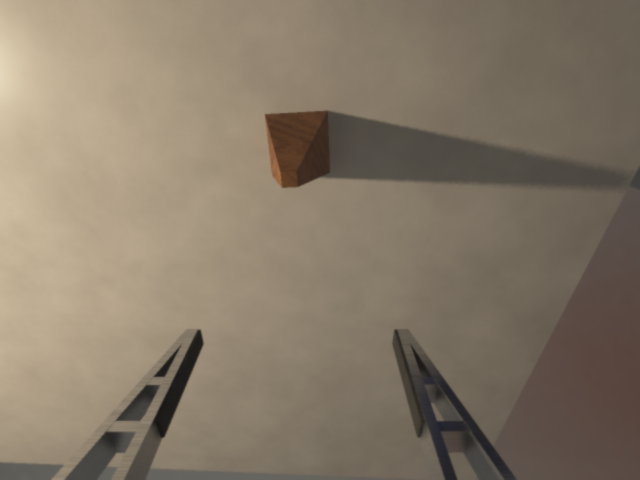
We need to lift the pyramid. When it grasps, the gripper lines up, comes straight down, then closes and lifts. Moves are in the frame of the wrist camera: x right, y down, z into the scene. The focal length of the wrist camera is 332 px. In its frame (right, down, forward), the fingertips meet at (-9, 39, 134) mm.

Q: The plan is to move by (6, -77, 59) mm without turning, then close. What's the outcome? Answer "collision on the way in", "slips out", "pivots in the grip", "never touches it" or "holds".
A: holds

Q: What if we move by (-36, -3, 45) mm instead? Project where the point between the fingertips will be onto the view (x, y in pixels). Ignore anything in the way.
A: (237, 307)

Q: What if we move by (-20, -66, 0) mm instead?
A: (248, 172)

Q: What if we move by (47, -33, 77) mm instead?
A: (380, 250)

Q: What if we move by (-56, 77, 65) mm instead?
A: (212, 432)

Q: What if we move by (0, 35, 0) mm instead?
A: (297, 423)

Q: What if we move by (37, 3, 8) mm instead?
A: (385, 337)
